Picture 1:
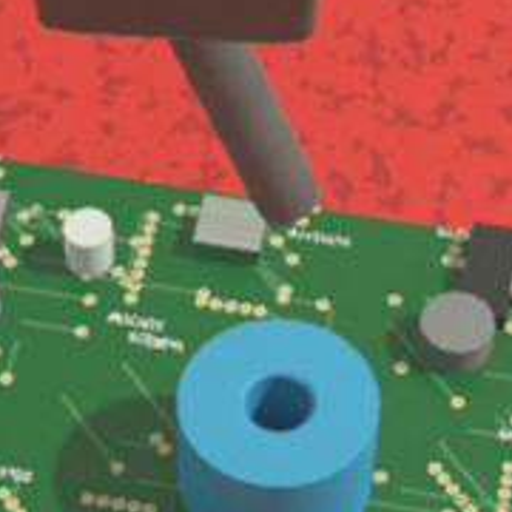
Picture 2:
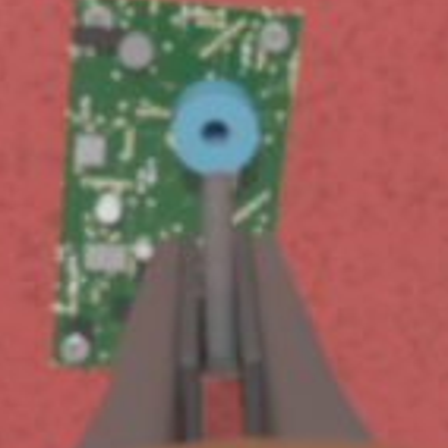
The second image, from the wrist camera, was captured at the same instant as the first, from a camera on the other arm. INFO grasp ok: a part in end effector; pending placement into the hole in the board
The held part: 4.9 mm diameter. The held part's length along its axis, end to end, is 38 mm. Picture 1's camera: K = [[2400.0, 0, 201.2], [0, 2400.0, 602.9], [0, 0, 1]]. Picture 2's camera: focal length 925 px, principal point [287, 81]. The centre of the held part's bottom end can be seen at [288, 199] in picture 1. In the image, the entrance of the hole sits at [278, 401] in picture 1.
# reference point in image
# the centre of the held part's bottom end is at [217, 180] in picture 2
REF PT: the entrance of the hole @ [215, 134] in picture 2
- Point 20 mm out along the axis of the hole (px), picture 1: [285, 249]
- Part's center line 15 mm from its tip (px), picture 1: [217, 58]
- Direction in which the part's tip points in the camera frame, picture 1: [0.35, 0.50, 0.79]
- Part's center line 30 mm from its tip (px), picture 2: [218, 321]
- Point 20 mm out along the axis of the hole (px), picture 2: [216, 169]
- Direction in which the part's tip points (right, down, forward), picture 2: [-0.07, -0.57, 0.82]
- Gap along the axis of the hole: 25.9 mm
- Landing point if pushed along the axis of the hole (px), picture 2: [215, 134]
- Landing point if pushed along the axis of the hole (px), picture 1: [278, 401]
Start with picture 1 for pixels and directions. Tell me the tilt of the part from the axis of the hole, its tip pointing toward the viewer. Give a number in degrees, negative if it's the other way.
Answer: 1.4
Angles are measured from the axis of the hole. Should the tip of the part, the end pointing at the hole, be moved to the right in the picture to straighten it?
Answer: No
